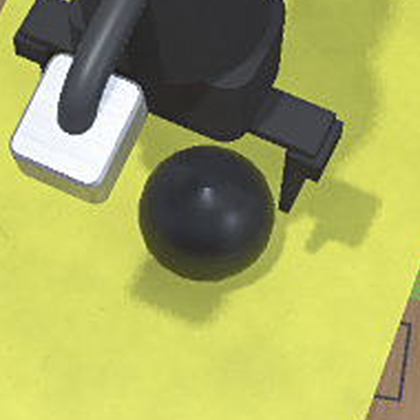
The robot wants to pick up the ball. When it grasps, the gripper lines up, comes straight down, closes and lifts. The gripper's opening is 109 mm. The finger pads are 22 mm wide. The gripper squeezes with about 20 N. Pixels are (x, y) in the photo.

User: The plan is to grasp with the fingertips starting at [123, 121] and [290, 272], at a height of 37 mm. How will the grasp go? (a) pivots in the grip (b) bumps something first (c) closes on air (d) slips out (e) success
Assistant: e
